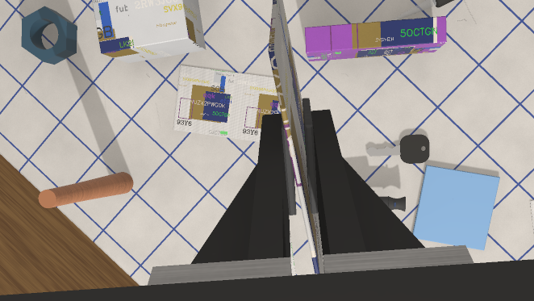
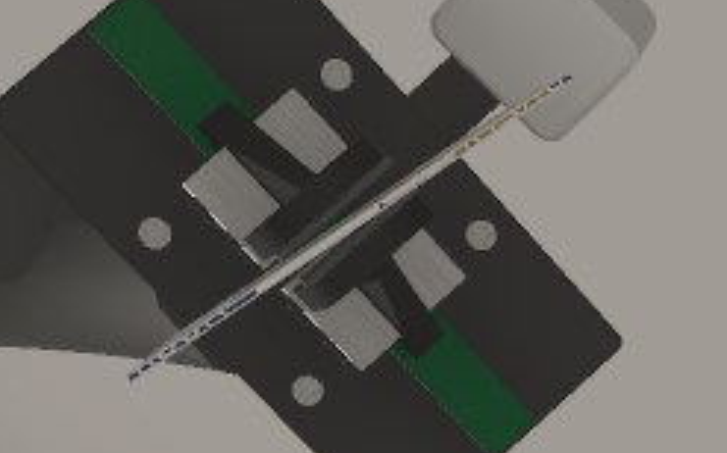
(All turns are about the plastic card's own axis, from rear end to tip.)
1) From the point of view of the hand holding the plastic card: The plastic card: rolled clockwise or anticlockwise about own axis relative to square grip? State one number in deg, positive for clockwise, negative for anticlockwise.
-6.7
